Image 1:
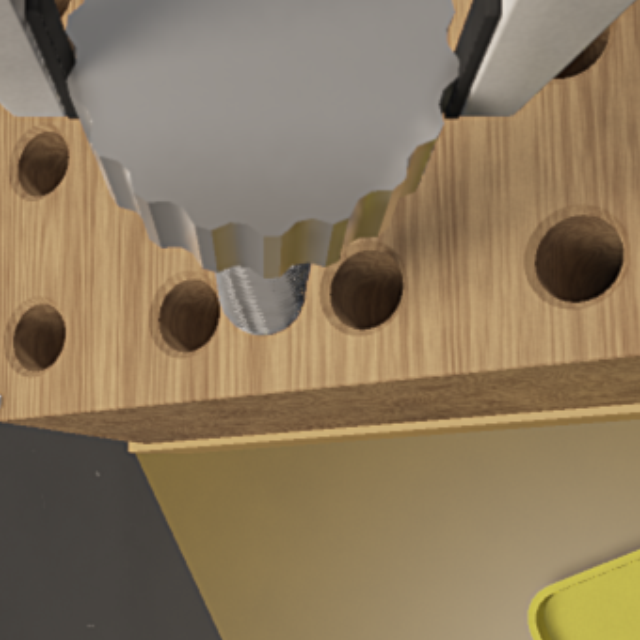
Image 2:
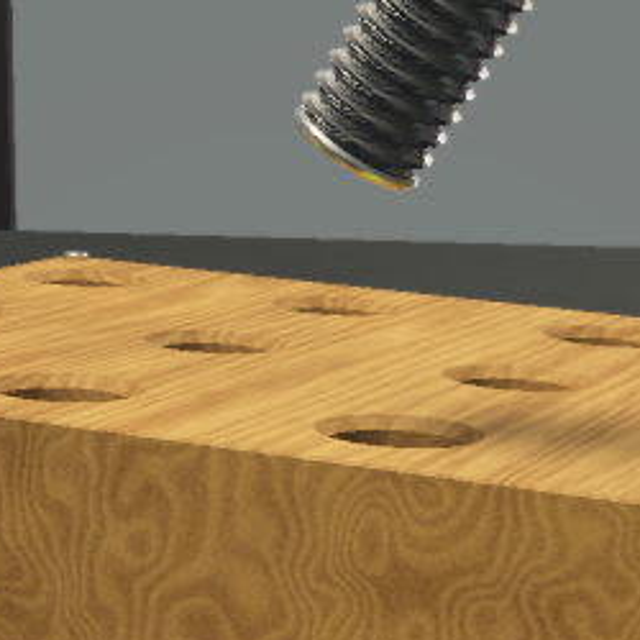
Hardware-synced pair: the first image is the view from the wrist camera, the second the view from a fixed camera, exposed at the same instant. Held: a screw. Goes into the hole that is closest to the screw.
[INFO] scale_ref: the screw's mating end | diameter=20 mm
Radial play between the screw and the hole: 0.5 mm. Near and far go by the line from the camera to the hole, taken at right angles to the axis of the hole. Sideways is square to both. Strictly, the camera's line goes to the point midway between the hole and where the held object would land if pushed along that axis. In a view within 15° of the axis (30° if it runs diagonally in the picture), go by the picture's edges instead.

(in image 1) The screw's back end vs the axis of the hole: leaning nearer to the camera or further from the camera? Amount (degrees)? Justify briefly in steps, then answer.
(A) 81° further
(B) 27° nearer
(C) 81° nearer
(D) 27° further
Tip at x=262, y=295
50 mm back along its center line: x=262, y=230
If it were straight, that would be at x=128, y=243
The difference has a component of 96.0 px nearer to the camera
At about 4.24 px/mm, that's 96.0 / 4.24 = 22.6 mm
Its back end leans asin(22.6 / 50) = 27° that way, so its tip points further from the camera
Answer: B
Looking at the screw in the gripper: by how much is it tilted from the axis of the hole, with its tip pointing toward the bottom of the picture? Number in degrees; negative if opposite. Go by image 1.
+14
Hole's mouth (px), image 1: x=362, y=288
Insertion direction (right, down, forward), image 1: [0.51, 0.14, 0.85]
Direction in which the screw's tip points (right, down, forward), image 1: [0.00, 0.17, 0.99]
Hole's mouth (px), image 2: x=398, y=430
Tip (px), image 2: x=353, y=151
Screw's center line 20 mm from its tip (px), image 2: x=431, y=28
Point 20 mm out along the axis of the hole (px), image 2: x=407, y=292
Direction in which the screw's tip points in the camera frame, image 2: [-0.52, 0.75, 0.42]
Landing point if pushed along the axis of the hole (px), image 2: x=337, y=435
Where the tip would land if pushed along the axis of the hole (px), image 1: x=342, y=326
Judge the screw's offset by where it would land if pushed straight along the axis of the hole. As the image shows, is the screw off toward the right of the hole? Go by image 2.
No
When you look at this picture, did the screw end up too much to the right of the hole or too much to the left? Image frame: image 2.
left
